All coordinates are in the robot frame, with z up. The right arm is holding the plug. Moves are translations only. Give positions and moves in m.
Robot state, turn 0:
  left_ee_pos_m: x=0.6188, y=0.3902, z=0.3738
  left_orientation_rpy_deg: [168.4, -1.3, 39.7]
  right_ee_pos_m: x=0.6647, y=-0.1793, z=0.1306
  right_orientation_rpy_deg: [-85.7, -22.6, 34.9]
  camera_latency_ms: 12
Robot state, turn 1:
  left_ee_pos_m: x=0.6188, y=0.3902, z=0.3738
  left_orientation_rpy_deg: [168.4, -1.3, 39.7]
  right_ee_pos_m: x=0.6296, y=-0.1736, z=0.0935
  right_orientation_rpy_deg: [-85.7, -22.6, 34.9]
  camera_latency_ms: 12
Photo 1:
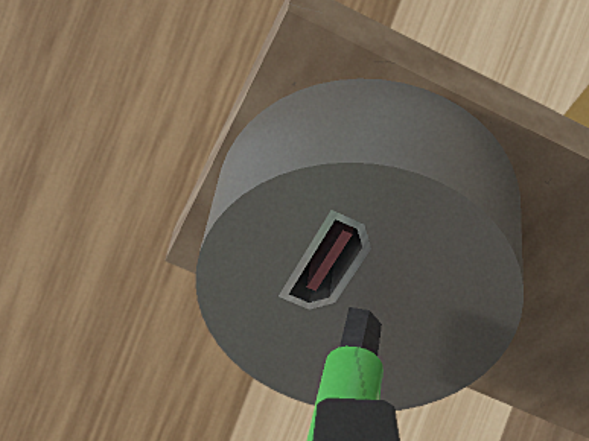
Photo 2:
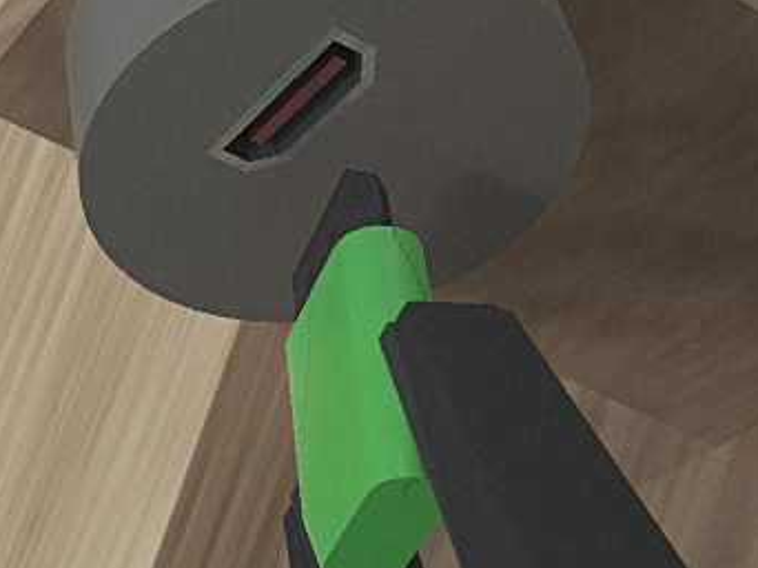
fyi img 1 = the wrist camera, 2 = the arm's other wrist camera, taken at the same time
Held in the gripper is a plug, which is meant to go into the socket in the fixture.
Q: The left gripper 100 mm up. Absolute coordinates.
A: x=0.6188, y=0.3902, z=0.4738
